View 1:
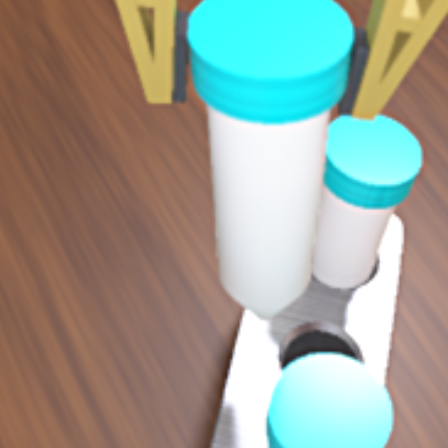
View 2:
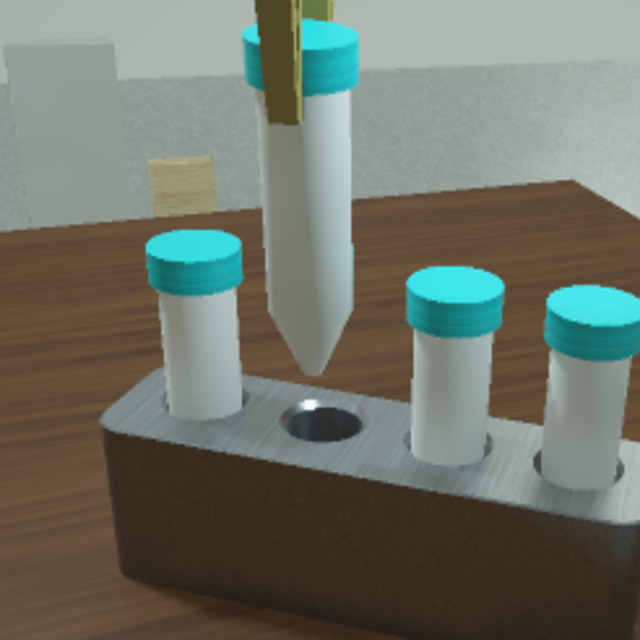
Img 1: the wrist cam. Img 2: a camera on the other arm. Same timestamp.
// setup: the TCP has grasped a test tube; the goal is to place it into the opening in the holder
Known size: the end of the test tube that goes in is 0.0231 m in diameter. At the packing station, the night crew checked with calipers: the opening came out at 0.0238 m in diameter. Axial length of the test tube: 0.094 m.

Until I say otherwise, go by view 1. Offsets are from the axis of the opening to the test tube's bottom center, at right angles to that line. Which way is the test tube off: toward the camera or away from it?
Toward the camera, 5.8 mm.
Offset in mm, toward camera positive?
5.8 mm
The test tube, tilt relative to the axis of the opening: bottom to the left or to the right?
right
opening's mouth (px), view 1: [321, 360]
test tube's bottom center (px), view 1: [263, 312]
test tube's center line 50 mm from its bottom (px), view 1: [267, 191]
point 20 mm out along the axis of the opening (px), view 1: [333, 328]
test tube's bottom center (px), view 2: [312, 371]
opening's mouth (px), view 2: [324, 420]
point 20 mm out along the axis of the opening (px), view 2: [323, 363]
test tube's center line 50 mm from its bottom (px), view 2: [307, 207]
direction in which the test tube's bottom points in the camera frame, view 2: [-0.06, 0.84, 0.53]
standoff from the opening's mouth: 27.8 mm
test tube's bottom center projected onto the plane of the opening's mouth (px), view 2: [314, 454]
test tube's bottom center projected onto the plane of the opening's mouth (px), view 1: [254, 359]
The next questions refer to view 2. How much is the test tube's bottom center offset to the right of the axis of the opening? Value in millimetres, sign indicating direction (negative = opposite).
-3.1
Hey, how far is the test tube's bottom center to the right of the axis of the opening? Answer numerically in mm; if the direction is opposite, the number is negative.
-3.1
